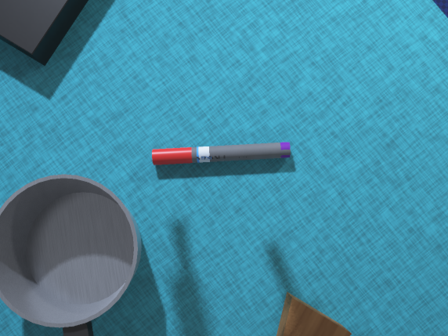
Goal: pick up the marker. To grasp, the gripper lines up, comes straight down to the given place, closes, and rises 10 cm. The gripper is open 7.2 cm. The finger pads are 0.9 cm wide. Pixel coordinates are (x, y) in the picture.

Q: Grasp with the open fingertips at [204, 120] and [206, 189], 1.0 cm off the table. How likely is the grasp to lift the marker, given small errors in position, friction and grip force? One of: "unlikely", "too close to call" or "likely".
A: too close to call
